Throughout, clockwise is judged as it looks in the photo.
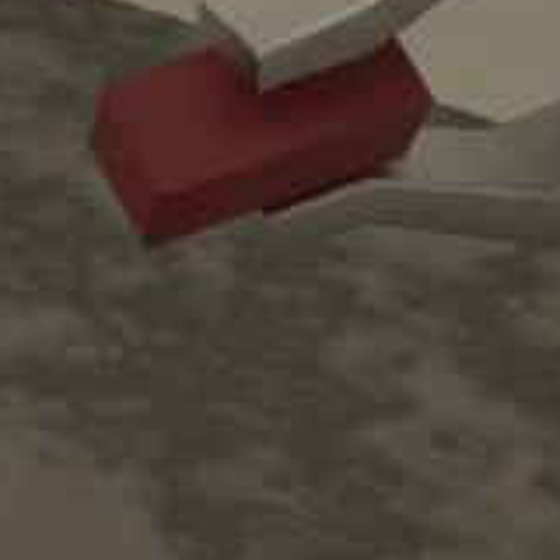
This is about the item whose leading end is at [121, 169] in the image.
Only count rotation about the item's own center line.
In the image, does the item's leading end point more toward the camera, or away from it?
toward
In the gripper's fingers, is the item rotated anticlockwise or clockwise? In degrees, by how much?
clockwise, 27°
